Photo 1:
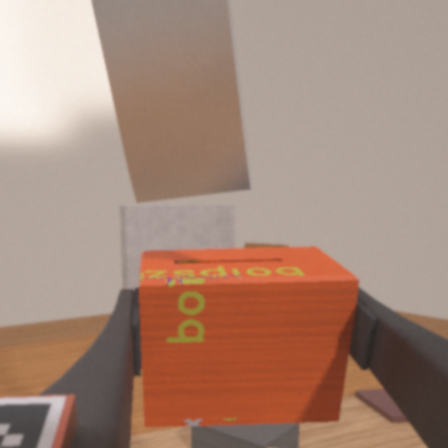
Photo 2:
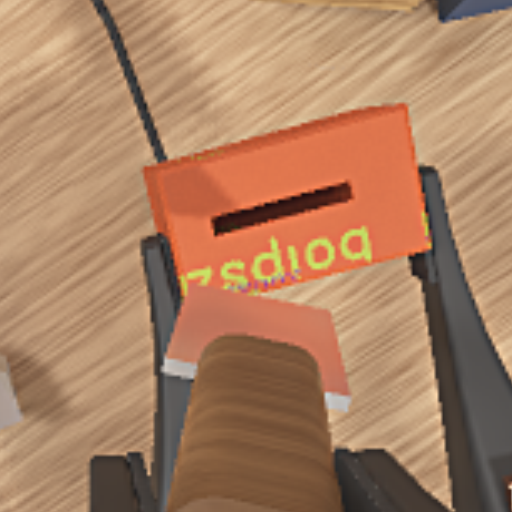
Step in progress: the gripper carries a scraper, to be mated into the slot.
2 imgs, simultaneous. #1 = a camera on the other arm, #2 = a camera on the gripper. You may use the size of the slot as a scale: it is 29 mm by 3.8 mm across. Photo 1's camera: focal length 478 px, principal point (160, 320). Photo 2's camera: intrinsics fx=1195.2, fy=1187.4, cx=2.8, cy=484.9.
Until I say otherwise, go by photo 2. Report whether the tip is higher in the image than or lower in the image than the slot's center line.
Lower

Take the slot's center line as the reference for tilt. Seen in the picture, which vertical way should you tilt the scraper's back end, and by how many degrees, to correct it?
Up, 4.2°

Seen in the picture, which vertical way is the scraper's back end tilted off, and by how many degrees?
Down, 4.2°

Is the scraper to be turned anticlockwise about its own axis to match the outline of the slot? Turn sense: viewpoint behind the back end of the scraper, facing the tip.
Yes

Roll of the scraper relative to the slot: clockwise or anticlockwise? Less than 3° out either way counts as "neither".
Clockwise
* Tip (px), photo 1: (191, 196)
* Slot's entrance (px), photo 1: (228, 260)
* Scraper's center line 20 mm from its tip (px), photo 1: (174, 99)
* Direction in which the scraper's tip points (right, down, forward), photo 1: [0.20, 0.89, 0.40]
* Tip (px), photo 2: (258, 298)
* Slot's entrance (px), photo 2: (281, 208)
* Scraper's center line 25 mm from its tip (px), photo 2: (257, 326)
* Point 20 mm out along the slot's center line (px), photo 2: (301, 214)
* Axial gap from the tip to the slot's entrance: 18.8 mm
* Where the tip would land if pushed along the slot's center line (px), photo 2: (243, 287)
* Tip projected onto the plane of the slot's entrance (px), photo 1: (190, 276)

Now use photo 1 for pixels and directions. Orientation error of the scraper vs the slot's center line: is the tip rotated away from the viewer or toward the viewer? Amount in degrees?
2.9° away

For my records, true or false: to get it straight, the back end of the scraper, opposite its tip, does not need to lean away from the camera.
False
